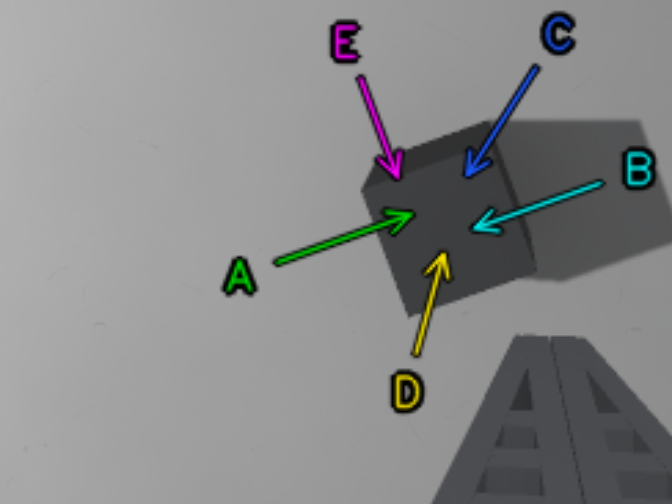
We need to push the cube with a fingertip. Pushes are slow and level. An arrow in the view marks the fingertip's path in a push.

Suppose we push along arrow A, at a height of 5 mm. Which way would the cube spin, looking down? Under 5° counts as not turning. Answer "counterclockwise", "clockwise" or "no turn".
no turn
